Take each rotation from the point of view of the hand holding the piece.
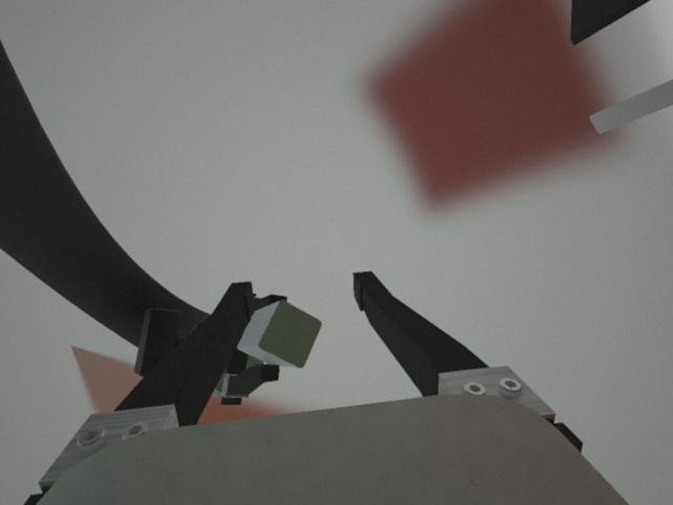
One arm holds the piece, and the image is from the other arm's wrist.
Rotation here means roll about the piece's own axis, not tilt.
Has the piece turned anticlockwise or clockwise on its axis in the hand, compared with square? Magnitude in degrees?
19.6° anticlockwise
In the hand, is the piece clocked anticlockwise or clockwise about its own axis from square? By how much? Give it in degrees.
19.6° anticlockwise
